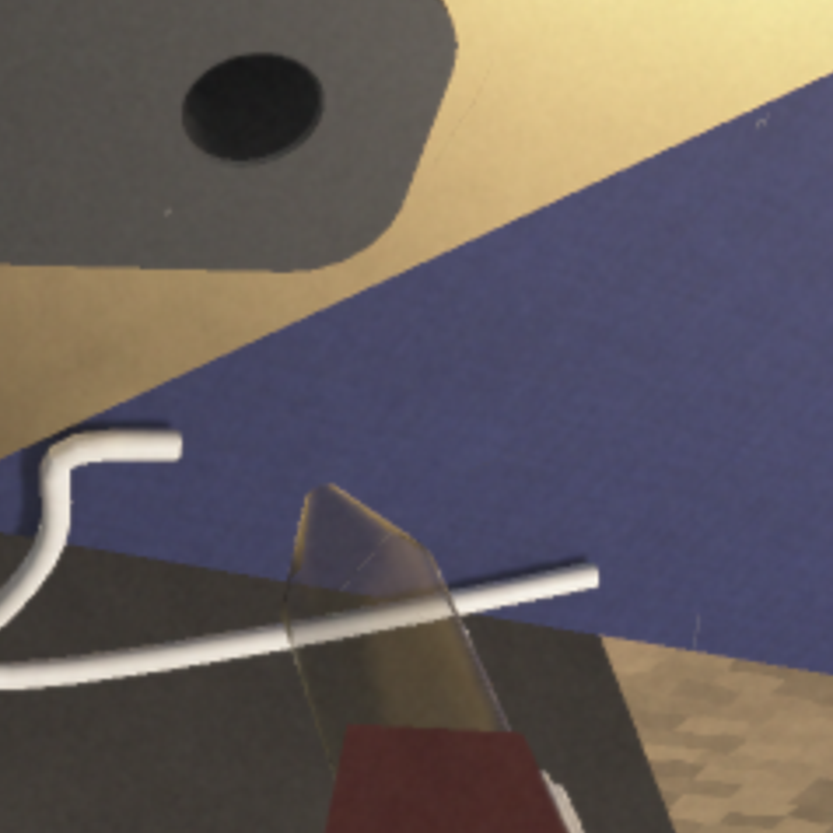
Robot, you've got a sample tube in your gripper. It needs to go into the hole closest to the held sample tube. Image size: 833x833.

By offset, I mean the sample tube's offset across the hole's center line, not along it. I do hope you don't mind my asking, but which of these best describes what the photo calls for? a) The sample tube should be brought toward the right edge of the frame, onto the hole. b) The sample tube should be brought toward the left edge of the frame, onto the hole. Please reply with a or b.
a
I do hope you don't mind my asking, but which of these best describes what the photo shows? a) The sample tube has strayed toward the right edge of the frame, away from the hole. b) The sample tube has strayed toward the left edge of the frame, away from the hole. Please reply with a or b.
b
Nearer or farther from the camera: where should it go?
nearer
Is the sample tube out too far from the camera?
Yes
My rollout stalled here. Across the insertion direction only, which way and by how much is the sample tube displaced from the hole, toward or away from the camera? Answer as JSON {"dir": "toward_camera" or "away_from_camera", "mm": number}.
{"dir": "away_from_camera", "mm": 8.8}
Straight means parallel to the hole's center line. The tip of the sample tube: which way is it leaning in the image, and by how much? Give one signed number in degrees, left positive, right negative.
4.4°
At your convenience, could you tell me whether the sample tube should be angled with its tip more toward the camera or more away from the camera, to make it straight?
Toward
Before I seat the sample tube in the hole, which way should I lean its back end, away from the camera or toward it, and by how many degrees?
Away from the camera, by 10.4 degrees.
